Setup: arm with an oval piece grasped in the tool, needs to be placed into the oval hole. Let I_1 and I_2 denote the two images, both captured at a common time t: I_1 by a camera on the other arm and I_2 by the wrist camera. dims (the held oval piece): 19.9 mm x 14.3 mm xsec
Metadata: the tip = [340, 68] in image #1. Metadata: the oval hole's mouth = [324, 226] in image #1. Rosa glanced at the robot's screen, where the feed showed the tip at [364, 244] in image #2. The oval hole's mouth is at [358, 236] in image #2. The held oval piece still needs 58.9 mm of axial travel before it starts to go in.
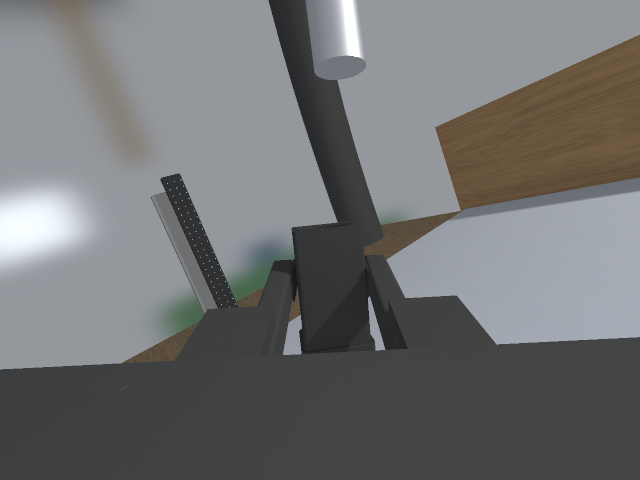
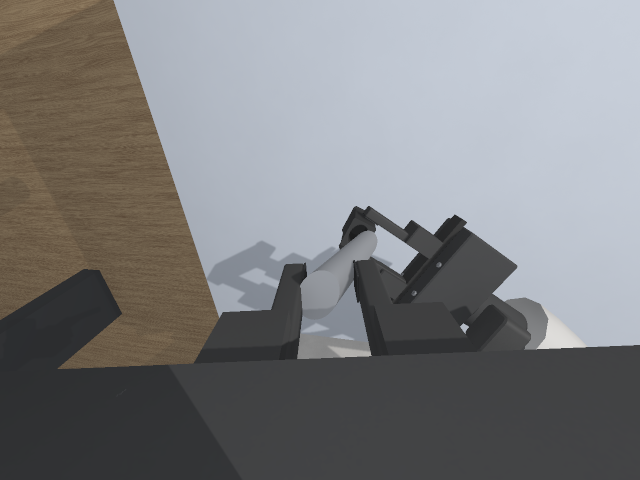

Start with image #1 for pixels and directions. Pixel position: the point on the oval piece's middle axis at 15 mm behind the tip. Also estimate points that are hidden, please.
[335, 31]
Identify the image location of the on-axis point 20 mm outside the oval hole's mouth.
[320, 175]
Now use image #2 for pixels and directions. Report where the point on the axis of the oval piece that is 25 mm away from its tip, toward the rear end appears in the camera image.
[356, 253]
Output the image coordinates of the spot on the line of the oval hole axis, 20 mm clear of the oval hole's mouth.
[357, 243]
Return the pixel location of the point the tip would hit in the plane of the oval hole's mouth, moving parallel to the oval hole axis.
[363, 224]
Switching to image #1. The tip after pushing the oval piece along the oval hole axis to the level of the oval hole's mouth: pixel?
[352, 223]
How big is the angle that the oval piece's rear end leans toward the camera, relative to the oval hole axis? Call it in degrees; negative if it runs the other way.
-12
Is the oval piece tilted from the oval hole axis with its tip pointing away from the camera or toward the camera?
Toward
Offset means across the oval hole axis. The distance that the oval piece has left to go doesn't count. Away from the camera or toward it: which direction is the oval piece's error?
Away from the camera.
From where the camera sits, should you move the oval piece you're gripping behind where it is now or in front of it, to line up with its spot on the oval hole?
In front
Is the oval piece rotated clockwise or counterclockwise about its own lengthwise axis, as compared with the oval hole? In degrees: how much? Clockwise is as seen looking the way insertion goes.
2° clockwise
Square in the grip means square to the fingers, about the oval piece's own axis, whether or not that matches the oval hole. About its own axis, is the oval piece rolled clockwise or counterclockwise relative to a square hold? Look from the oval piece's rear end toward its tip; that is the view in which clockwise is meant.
Clockwise
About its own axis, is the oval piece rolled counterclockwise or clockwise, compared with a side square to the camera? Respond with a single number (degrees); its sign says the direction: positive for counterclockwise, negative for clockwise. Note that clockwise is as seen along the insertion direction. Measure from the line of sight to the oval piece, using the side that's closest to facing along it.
+12
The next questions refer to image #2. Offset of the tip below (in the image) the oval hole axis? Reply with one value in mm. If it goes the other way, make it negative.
-11
